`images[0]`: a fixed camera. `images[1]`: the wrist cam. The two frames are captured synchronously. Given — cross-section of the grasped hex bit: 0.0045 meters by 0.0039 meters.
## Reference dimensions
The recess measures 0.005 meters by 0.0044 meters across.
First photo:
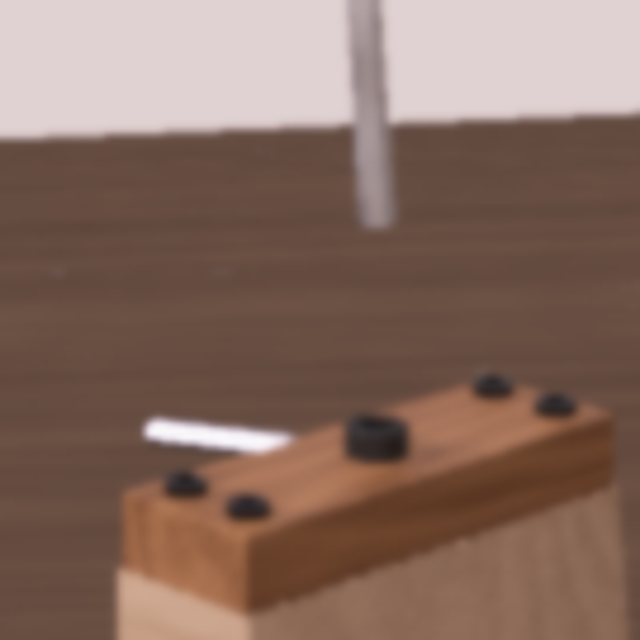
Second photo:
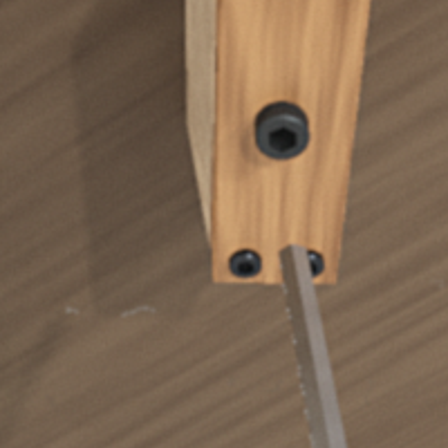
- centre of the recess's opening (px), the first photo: (377, 423)
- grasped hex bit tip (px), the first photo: (378, 225)
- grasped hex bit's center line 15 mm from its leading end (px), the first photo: (370, 110)
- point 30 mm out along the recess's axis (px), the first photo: (379, 196)
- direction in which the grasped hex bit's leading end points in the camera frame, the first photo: [0.07, 0.99, 0.15]
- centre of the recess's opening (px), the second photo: (282, 139)
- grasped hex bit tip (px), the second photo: (292, 254)
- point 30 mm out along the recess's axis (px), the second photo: (294, 273)
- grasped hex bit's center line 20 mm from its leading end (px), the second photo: (311, 355)
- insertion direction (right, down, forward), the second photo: [-0.10, -0.74, 0.67]
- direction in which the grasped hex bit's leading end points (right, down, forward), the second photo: [-0.16, -0.71, 0.69]
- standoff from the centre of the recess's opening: 26.2 mm
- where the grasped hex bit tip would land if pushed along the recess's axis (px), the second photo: (282, 139)
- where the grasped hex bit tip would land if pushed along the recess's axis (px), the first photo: (376, 423)
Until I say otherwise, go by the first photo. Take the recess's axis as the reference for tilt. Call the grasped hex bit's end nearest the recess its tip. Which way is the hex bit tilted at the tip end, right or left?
Right
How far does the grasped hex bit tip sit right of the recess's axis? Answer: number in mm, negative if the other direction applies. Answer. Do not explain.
0.0
